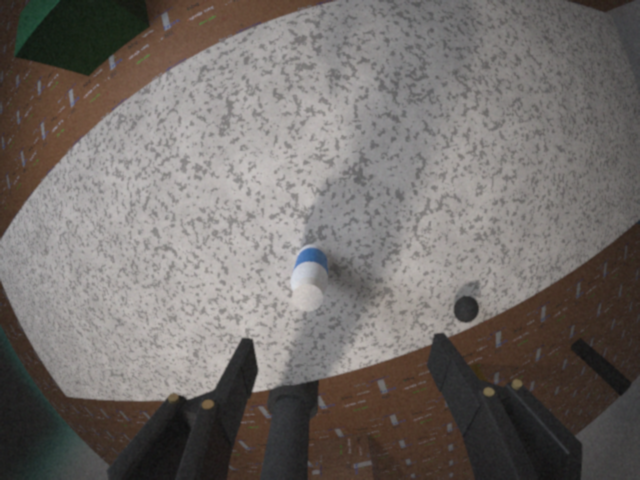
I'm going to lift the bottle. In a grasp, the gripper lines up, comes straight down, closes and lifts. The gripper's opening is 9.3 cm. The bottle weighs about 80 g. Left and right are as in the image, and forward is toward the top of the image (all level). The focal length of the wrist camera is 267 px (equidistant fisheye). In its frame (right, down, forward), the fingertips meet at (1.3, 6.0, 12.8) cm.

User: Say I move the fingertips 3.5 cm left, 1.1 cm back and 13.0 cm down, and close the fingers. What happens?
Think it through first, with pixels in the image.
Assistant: Open fingertips: (252, 278) and (346, 278)
Their height above the table: 8.7 cm
Way in: clear.
The fingers overlap it by 2.4 cm from their tips.
Width at the pads: 3.3 cm
Once gripped, the pads press on it about 15° from head-on.
Weight: about 80 g
Center of mass: (310, 273), 0.7 cm horizontally from the middle of where it's gripped
The pads can hold that.
Answer: It's held firmly, and lifts cleanly.

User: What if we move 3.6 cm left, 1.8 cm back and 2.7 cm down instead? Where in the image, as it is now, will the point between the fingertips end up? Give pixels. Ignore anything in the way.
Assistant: (284, 349)

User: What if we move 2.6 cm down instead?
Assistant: (342, 329)
